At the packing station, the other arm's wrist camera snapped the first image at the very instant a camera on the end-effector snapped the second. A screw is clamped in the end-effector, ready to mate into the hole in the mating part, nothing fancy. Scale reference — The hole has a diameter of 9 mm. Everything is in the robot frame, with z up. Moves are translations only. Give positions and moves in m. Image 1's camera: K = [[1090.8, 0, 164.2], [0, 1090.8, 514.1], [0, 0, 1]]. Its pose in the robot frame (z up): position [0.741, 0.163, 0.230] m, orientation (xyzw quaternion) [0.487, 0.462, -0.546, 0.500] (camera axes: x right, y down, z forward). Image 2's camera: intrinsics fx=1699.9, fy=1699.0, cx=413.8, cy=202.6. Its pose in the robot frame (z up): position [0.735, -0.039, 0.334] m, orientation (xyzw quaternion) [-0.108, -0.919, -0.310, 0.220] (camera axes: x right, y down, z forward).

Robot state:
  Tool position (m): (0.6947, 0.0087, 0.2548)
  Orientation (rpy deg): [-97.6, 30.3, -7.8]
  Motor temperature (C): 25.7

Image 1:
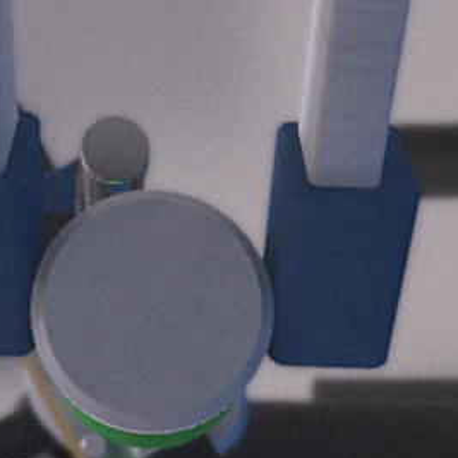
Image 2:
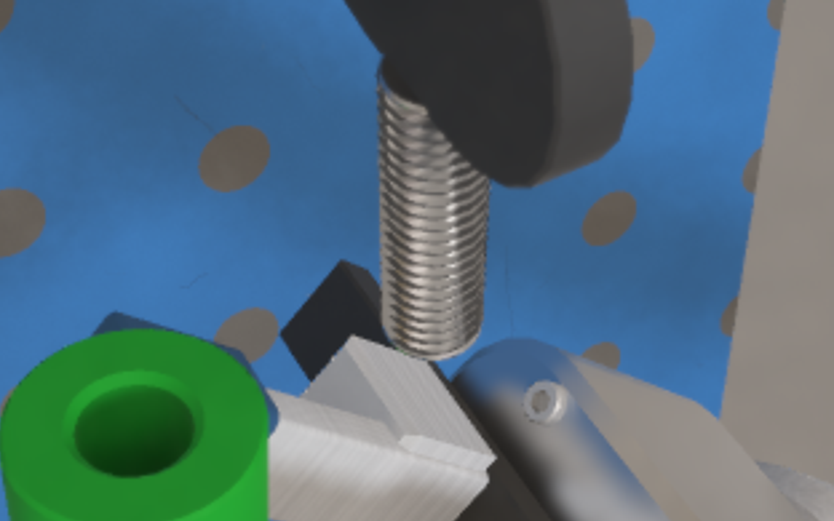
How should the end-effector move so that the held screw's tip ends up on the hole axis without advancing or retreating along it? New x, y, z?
(0.7174, 0.0066, 0.2505)
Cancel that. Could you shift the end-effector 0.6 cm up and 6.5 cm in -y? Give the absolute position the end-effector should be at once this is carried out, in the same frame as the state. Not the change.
(0.6947, -0.0563, 0.2608)
